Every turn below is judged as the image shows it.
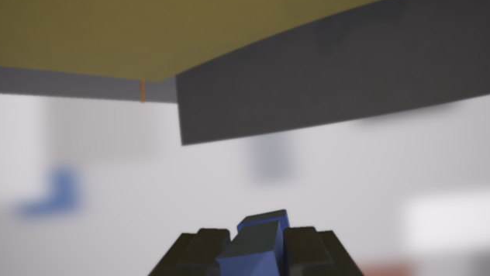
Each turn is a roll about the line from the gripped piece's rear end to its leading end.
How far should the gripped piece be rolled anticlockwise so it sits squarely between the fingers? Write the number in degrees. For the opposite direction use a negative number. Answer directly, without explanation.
-10
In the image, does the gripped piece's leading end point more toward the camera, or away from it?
Away
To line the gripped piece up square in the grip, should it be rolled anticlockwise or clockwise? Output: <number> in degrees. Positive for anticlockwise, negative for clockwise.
-10
